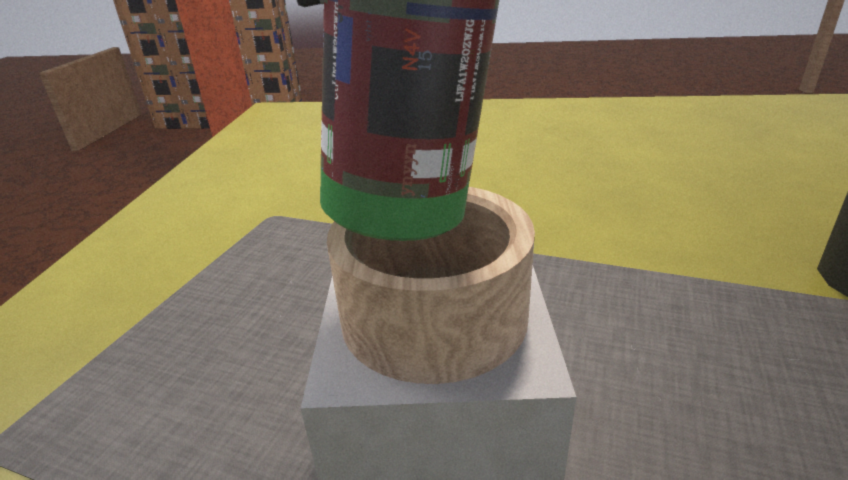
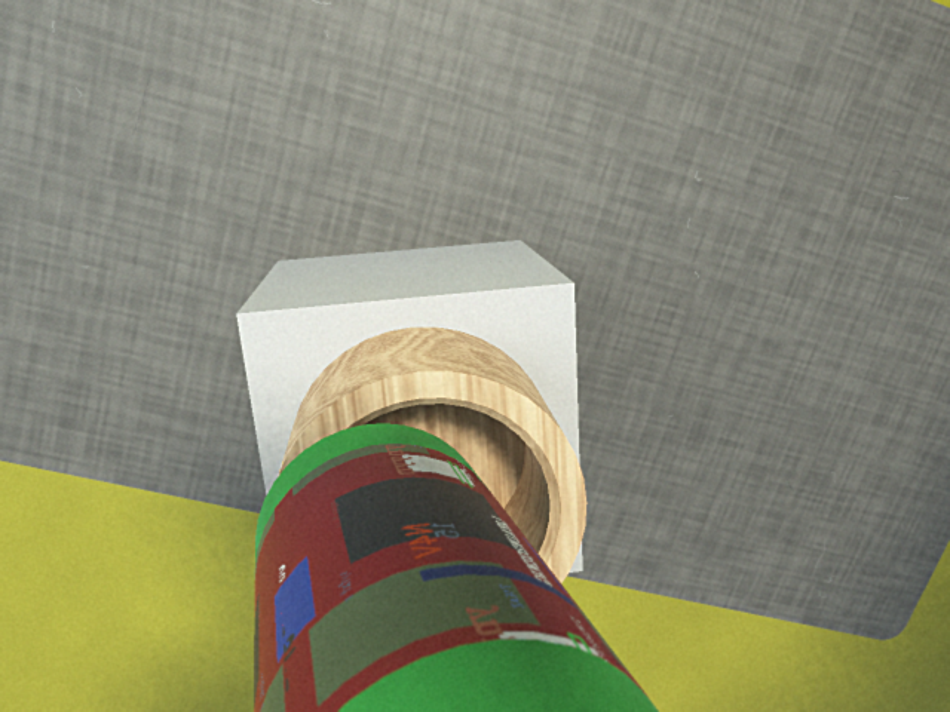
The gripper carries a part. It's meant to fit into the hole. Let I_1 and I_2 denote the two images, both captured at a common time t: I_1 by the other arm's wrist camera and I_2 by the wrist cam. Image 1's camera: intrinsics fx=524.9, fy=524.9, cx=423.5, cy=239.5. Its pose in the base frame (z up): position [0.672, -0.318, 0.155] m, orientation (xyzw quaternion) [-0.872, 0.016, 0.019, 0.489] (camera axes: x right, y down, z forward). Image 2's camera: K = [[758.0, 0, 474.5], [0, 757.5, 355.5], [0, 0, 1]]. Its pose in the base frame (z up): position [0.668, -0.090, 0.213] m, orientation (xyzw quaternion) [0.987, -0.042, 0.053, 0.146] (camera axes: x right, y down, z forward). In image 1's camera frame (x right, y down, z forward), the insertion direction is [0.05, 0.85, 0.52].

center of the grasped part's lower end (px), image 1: (392, 209)
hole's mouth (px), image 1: (430, 228)
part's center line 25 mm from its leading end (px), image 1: (399, 134)
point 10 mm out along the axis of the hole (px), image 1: (428, 201)
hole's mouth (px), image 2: (432, 521)
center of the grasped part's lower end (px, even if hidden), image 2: (374, 530)
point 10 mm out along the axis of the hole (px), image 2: (435, 545)
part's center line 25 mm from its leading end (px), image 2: (396, 592)
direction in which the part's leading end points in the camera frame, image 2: [-0.27, -0.21, 0.94]
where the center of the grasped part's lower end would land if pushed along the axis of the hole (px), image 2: (375, 515)
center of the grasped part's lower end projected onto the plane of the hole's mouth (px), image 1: (394, 225)
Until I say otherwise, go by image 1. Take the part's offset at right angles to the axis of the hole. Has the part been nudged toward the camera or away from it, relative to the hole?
Away from it
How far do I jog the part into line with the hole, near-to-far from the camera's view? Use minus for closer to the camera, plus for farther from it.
-3.4 mm
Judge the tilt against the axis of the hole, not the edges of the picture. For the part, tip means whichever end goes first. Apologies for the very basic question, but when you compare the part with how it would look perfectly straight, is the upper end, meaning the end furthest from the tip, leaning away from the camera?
Yes
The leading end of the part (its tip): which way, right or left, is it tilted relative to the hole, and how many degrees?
Left, 9°
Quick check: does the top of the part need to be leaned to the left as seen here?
Yes.
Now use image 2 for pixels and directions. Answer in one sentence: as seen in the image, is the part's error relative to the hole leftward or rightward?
Its error is leftward.
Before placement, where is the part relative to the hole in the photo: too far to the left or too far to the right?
It's too far to the left.
